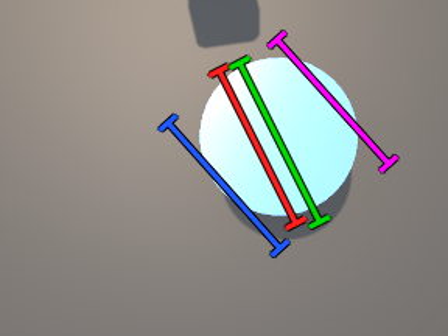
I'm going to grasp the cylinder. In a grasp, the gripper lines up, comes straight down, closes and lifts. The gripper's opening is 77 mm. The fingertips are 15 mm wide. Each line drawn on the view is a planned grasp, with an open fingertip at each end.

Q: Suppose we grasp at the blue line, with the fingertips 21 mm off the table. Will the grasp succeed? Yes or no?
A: No
